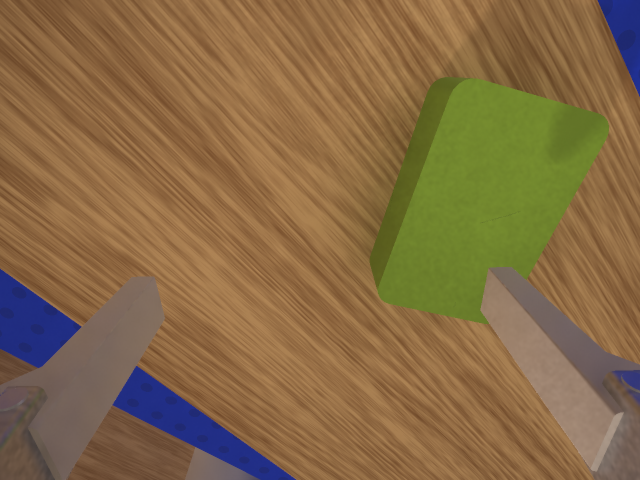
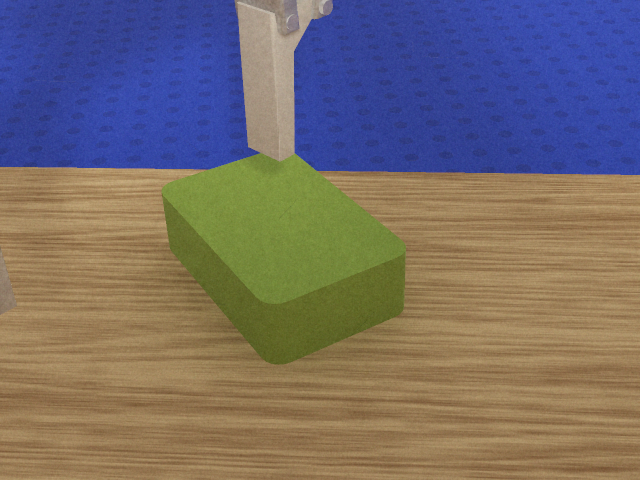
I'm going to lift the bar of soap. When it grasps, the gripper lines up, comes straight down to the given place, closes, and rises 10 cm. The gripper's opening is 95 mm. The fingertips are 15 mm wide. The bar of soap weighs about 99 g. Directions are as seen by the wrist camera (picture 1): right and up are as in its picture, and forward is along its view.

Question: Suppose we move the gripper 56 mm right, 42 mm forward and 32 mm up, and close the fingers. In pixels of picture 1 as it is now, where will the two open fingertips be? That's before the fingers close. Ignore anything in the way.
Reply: [342, 203] and [574, 197]

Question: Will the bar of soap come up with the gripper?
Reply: Yes.

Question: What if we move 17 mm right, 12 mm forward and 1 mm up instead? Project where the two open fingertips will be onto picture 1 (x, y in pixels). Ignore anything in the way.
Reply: [229, 290] and [520, 282]

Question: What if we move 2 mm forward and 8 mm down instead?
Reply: [162, 324] and [481, 315]

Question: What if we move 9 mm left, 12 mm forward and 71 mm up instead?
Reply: [149, 74] and [440, 66]

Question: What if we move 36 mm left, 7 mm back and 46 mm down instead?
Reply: [16, 471] and [363, 462]
